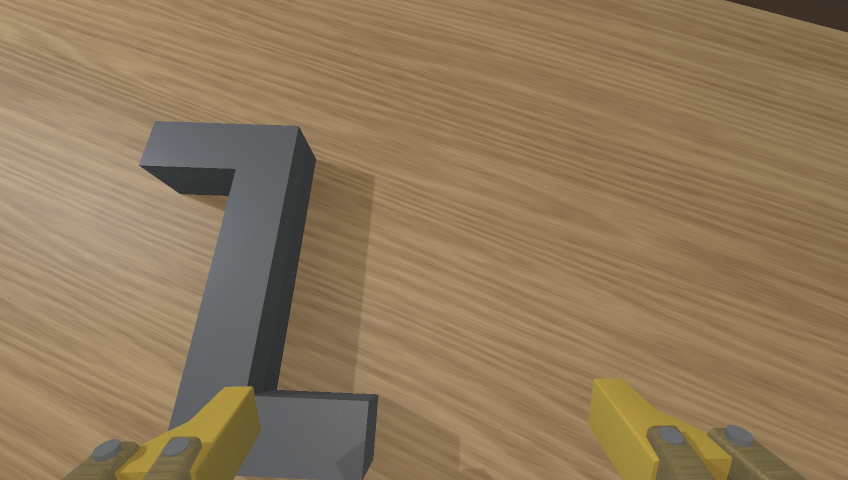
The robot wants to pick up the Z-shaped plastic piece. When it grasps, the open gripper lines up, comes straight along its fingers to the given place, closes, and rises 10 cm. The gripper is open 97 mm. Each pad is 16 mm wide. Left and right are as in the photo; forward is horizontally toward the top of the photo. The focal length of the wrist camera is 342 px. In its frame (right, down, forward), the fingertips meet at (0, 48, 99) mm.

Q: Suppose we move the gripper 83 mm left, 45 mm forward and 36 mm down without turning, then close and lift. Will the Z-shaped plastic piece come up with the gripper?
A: Yes.
